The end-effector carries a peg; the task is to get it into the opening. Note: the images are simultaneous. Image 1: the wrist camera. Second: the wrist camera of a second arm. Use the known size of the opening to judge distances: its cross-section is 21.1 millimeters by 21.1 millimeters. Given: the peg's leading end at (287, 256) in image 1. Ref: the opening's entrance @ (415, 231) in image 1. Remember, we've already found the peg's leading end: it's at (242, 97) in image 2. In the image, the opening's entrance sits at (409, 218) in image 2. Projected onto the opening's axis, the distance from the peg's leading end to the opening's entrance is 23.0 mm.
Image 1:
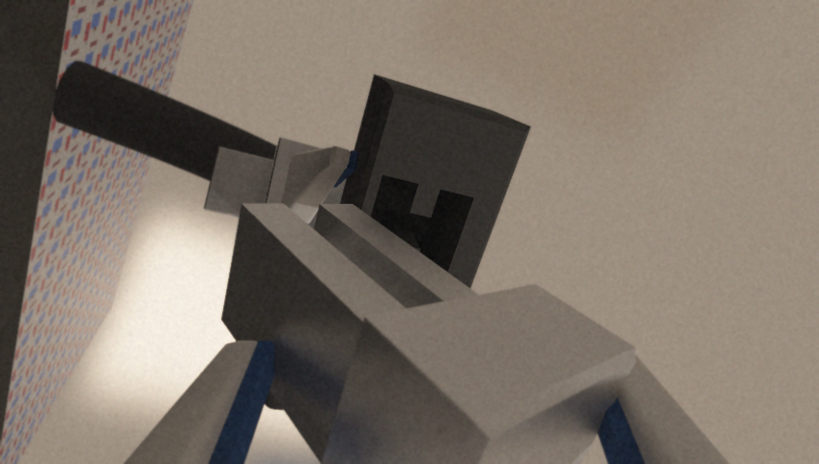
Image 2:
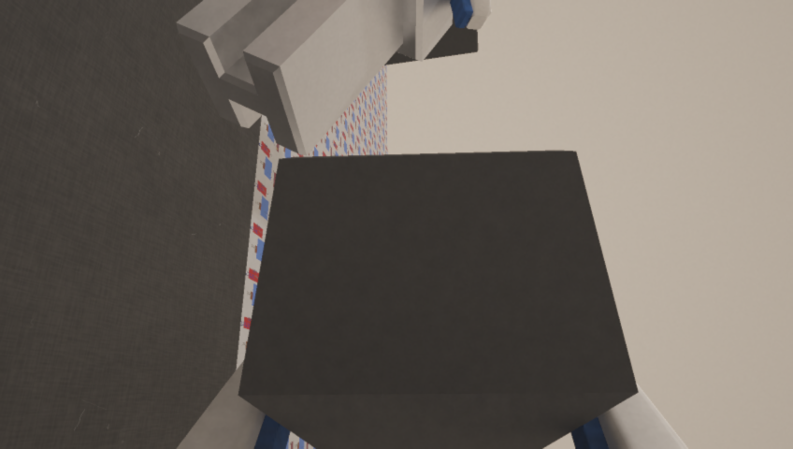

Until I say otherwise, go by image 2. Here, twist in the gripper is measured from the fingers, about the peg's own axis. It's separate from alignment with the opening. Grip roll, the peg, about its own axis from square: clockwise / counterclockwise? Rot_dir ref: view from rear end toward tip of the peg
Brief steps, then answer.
Across its tip, its midline runs from (201, 78) to (287, 117)
Square in the fingers, that would run from (196, 63) to (288, 130)
So it's rolled about 22° clockwise
Final answer: clockwise
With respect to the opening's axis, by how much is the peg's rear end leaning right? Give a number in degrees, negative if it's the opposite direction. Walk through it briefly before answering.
Tip at (242, 97)
20 mm back along its center line: (314, 26)
If it were straight, that would be at (261, 20)
The difference has a component of 55.3 px right
At about 5.68 px/mm, that's 55.3 / 5.68 = 9.7 mm
Its rear end leans asin(9.7 / 20) = 29° that way, so its tip points left
Final answer: 29
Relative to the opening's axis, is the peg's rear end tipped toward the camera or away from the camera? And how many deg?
toward, 9°
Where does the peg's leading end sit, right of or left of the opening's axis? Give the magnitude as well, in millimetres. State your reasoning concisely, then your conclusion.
Tip at (242, 97), opening at (409, 218)
Gap along the axis ≈ 23.0 mm
Pushed straight in, it lands at (213, 216)
Its miss has a component of 195.3 px left
Scale that way ≈ 7.43 px/mm
Offset = 195.3 / 7.43 = 26.3 mm
Final answer: left, 26.3 mm
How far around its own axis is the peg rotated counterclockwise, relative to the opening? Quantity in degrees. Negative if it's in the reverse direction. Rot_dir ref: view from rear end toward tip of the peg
1
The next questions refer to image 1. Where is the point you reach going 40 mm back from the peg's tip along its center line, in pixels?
(454, 424)
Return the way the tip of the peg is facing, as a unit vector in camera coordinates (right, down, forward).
[-0.63, -0.44, 0.64]
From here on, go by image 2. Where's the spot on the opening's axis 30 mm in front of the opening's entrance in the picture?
(407, 70)
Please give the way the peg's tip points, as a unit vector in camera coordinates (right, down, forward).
[-0.51, 0.75, -0.42]
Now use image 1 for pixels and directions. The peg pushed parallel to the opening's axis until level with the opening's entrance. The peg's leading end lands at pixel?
(292, 211)
